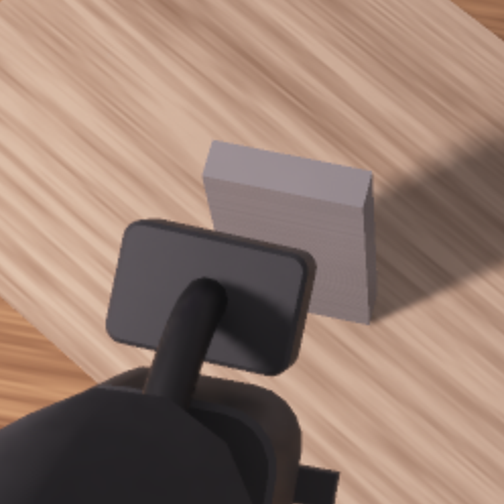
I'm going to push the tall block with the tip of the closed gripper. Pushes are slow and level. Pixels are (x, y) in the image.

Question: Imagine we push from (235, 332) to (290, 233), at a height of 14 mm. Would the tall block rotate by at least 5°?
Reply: Yes
